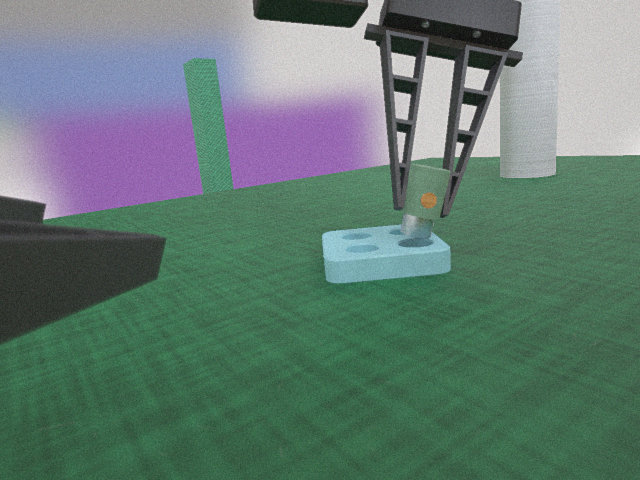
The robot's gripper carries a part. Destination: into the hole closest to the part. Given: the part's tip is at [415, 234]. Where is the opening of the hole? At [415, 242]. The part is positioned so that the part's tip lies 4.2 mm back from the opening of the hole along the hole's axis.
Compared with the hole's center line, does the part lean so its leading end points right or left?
left
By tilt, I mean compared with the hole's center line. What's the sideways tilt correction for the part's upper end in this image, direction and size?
Left, 15°
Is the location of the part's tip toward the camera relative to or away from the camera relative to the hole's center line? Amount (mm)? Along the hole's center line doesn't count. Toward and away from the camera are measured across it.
Hard to tell from this view: probably between 1 mm away and 12 mm away. I'd look again from closer, or from another side.
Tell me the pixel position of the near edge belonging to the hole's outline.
[415, 247]
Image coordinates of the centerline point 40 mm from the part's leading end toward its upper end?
[429, 174]
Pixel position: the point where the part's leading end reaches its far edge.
[414, 231]
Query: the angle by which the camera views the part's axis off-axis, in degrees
79°
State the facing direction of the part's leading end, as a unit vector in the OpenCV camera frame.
[-0.17, 0.95, 0.25]
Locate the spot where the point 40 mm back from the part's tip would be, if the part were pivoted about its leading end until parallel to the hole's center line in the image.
[412, 174]
